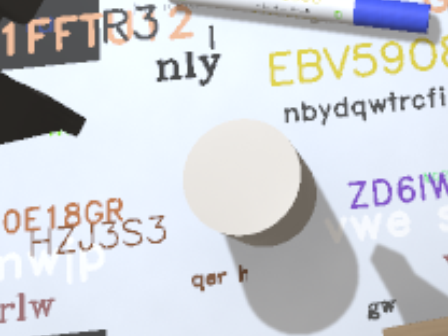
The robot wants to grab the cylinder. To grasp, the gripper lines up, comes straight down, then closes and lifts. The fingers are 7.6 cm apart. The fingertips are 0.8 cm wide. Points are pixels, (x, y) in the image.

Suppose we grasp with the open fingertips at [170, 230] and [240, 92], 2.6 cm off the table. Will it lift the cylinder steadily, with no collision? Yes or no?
No
